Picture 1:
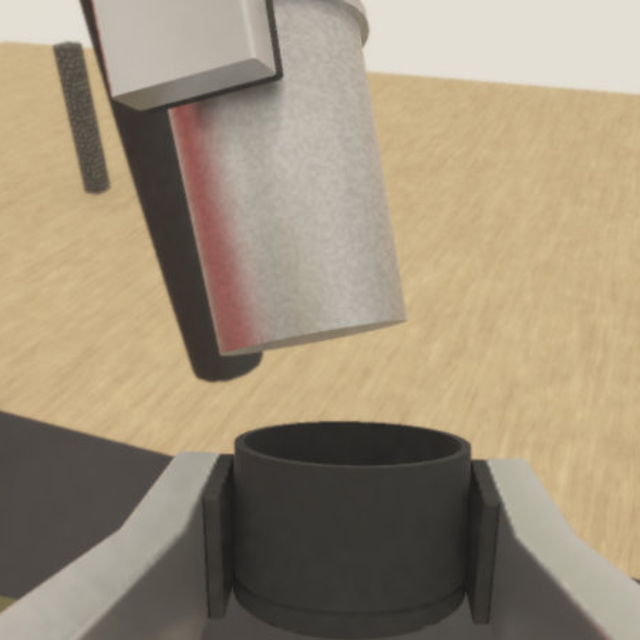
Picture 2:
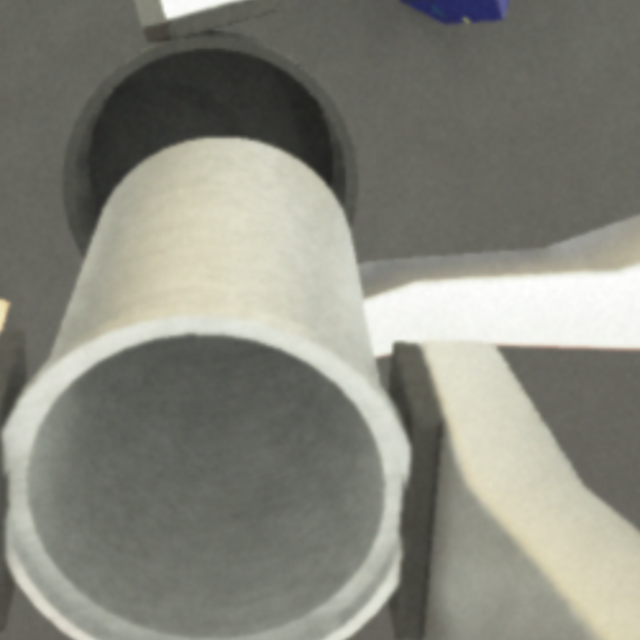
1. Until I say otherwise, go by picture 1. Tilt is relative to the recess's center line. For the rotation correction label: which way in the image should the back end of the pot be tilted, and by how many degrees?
Right, 12°

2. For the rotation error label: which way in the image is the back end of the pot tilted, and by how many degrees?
Left, 12°

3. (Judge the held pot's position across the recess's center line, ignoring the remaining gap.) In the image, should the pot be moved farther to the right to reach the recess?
Yes

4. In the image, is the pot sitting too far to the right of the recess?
No

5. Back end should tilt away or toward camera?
toward
